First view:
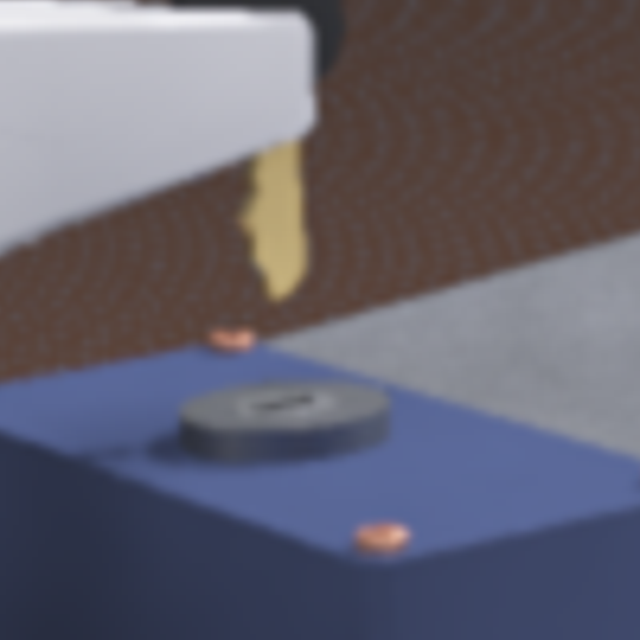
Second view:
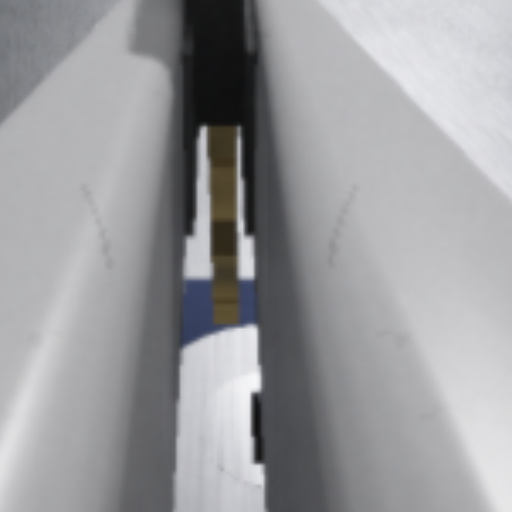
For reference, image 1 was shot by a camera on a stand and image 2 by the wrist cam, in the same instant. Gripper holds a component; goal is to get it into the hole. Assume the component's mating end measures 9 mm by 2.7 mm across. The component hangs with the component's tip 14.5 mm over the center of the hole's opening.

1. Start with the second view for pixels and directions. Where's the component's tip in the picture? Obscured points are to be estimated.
[226, 314]

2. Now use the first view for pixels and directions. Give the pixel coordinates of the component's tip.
[274, 295]

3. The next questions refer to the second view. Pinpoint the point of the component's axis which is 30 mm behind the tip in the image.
[220, 71]

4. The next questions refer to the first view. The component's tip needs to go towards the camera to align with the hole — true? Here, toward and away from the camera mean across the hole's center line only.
Yes

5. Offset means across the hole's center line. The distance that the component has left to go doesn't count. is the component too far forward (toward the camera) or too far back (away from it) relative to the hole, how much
too far back, 4.9 mm

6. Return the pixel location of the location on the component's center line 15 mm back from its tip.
[268, 190]

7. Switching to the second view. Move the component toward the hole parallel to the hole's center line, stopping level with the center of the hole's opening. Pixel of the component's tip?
[226, 411]

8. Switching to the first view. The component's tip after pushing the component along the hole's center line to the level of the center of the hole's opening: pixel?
[279, 397]

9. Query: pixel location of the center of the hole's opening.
[284, 404]

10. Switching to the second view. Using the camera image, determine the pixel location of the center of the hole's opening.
[266, 425]

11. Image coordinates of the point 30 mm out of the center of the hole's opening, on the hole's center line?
[271, 208]

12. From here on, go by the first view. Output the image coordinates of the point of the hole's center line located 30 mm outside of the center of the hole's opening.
[275, 192]
